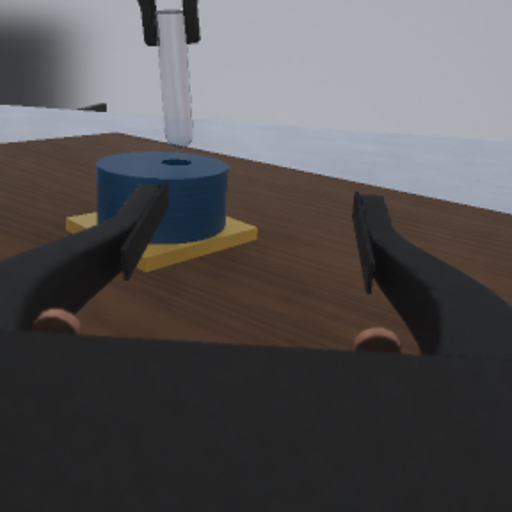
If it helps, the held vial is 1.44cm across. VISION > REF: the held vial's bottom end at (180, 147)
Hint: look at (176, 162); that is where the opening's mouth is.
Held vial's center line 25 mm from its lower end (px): (176, 98)
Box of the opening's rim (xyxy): [161, 159, 192, 165]
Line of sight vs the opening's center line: 78.2 degrees
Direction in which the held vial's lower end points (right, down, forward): [0.04, 0.98, 0.19]
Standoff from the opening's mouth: 8.7 mm
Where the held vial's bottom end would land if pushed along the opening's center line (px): (179, 164)

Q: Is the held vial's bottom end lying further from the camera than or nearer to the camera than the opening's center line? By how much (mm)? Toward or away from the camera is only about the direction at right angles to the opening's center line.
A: Can't tell exactly from this view: somewhere between 10.0 mm nearer and 9.0 mm further. A closer look or another angle would help.

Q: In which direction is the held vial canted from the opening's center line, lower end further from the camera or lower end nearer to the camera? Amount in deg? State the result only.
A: Nearer, 4.5 degrees

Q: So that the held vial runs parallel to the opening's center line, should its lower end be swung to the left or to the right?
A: Left

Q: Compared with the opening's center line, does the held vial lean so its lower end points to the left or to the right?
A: Right
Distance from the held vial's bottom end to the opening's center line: 4.9 mm
